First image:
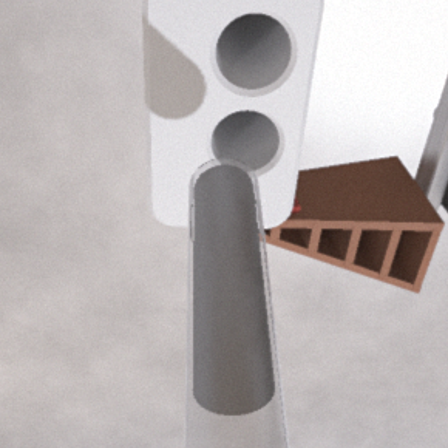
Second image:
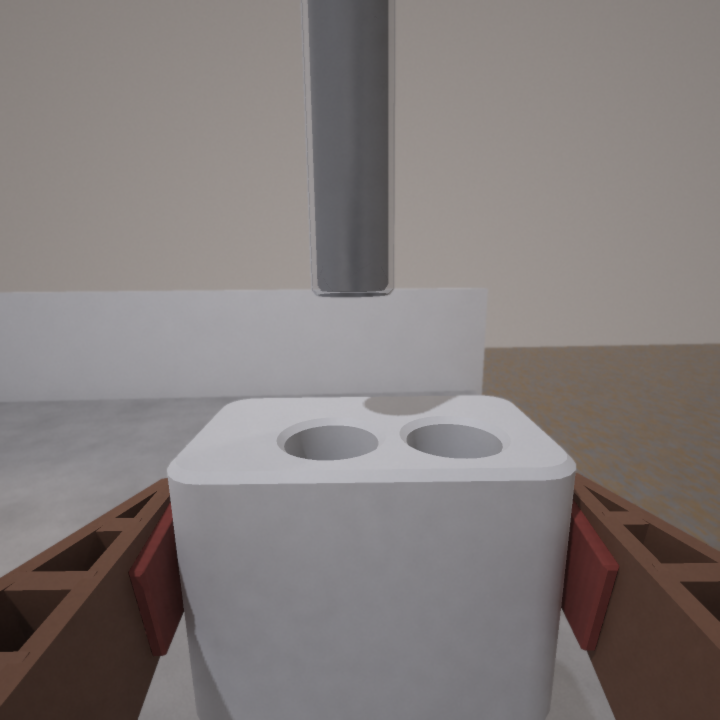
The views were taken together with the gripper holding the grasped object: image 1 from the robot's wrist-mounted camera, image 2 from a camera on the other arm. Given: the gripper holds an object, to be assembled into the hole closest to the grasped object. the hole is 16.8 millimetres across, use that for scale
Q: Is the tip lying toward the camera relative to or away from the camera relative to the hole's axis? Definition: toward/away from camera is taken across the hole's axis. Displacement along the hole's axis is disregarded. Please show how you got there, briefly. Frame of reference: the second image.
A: The second image: tip at (353, 294), hole at (331, 436)
The first image: tip at (223, 186), hole at (245, 145)
Let g be the gap along the axis, d the offset away from the second image's camera, and s the offset to the right in the second image
s ≈ 4.4 mm
In the second image it looks 24.9 mm out along the axis: 0.92 g + 0.39 d - 0.01 s = 24.9
In the first image it looks -5.5 mm across the axis (right is positive): -0.99 d + 0.13 s = -5.5
Solving: g = 24.5 mm, d = 6.1 mm
So: away

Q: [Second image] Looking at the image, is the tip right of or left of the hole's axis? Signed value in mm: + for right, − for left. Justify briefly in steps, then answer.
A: Tip at (353, 294), hole at (331, 436)
Gap along the axis ≈ 24.5 mm
Pushed straight in, it lands at (355, 423)
Its miss has a component of 23.9 px right
Scale that way ≈ 5.4 px/mm
Offset = 23.9 / 5.4 = 4.4 mm
So: +4.4
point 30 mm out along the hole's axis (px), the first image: (253, 218)
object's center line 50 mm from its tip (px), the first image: (232, 363)
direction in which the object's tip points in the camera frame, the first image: [-0.02, -0.72, 0.69]
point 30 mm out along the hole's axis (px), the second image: (326, 263)
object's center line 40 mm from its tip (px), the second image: (348, 41)
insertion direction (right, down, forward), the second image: [0.01, 0.98, 0.22]
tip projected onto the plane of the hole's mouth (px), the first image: (220, 128)

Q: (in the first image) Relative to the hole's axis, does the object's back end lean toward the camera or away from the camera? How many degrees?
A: 0°
